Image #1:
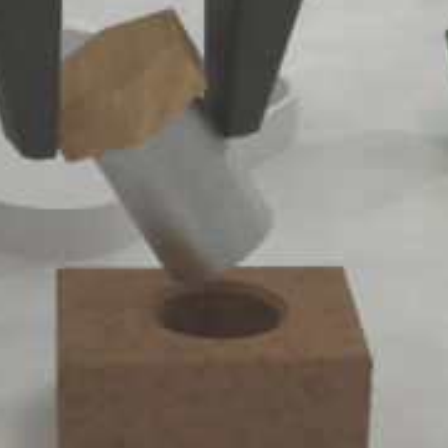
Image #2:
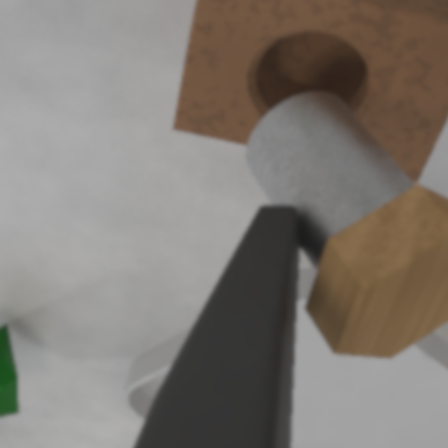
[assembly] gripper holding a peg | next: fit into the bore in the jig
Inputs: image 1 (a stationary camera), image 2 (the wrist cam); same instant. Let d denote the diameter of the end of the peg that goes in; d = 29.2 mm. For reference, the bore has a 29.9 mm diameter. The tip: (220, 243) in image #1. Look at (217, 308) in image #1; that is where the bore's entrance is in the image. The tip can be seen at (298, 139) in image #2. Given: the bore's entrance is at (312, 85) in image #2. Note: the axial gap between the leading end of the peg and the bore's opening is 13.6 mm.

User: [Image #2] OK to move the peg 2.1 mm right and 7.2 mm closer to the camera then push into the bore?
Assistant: No. Swing the peg's back end 31° left and 3° closer to the camera, pivoting on its tip. Then make that move, and push it straight in.
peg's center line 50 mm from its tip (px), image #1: (115, 77)
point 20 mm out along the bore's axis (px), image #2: (308, 133)
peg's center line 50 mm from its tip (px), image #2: (408, 285)
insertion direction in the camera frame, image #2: [-0.03, -0.69, 0.72]
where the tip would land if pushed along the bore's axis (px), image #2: (302, 107)
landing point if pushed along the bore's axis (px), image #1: (218, 295)
